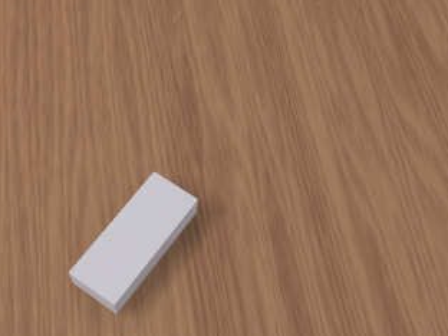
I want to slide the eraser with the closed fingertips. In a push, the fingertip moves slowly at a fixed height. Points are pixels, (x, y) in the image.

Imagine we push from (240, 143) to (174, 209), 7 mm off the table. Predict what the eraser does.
It slides along with almost no turn.
